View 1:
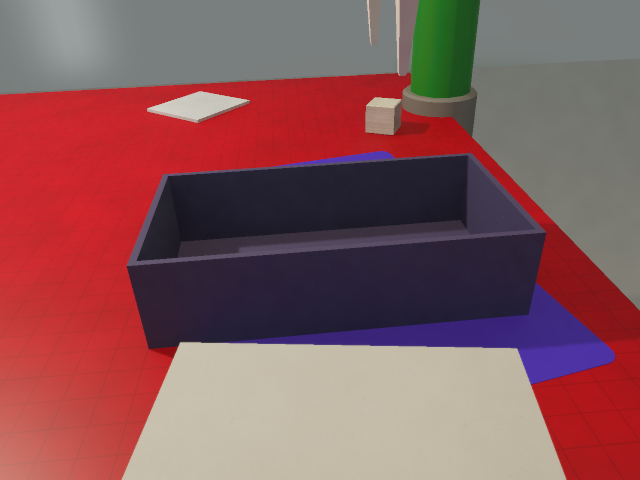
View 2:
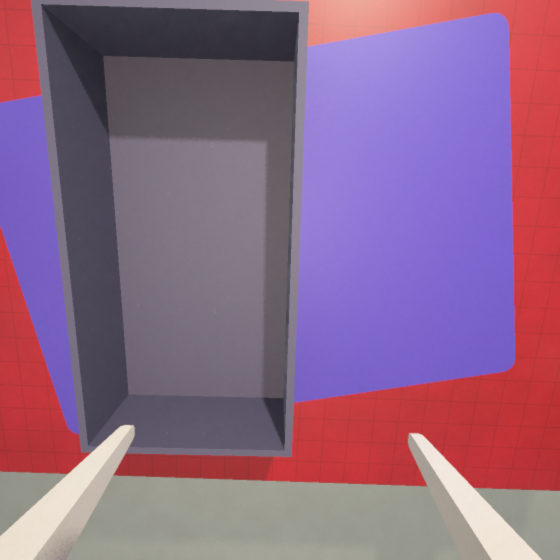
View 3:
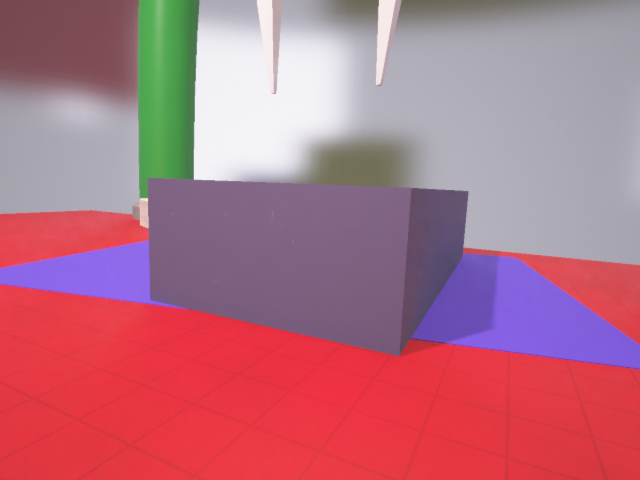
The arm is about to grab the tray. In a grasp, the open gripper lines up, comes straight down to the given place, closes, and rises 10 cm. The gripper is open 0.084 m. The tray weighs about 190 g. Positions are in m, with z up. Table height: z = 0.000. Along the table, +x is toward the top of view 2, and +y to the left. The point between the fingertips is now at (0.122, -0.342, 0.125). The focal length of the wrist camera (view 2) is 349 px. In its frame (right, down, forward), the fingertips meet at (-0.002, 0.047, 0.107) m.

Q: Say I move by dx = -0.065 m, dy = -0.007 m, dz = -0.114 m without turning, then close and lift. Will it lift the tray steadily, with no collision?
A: No.
